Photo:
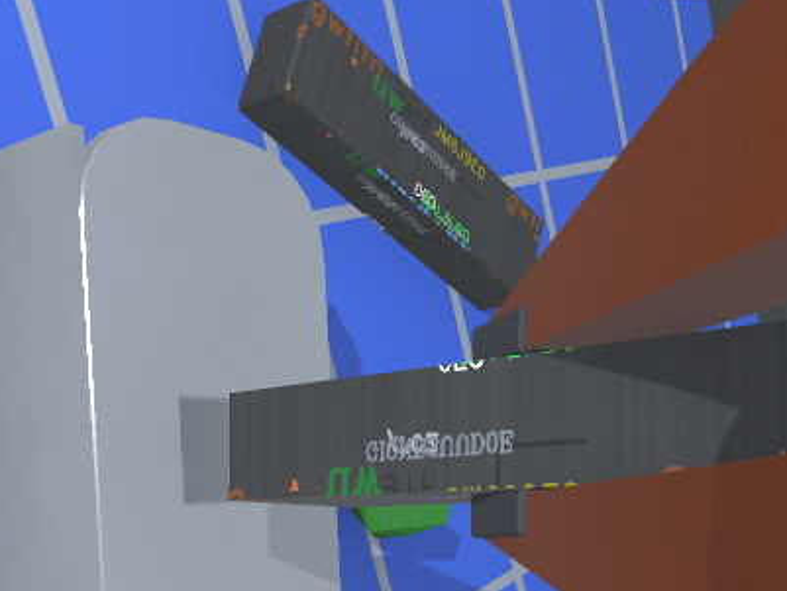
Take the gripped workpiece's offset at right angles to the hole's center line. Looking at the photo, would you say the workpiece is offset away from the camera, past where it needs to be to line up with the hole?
No
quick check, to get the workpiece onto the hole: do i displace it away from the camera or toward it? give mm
away from the camera, 9 mm
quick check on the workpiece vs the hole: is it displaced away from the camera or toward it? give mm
toward the camera, 9 mm
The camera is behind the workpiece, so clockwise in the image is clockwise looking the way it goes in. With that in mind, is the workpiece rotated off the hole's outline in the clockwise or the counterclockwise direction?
It's rotated off in the clockwise direction.
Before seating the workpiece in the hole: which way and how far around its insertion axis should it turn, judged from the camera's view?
counterclockwise 4°
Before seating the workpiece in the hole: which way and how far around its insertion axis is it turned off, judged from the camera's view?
clockwise 4°
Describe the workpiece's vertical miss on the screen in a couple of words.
Too far down
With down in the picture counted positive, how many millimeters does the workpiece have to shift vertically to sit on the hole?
-1 mm
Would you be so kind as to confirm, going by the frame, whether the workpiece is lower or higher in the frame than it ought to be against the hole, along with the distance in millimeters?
Lower, 1 mm
